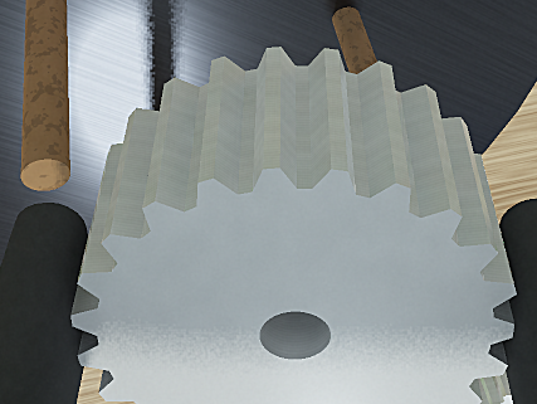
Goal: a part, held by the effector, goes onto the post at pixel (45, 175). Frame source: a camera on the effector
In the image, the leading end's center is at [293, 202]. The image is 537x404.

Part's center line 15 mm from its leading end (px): [294, 299]
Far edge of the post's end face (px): [49, 190]
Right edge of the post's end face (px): [70, 171]
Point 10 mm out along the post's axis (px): [45, 240]
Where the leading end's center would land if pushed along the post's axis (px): [279, 143]
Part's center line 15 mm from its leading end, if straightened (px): [319, 308]
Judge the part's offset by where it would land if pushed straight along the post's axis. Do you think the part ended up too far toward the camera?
No
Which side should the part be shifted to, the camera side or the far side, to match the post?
The camera side, 0.6 mm.
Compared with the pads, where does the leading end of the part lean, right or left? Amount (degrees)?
0°
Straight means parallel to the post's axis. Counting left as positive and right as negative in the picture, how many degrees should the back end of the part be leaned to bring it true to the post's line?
-11°
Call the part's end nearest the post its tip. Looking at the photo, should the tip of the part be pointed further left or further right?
It should be pointed further left.
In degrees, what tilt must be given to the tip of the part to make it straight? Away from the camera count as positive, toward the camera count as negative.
-9°
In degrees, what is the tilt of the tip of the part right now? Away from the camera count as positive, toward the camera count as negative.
+9°
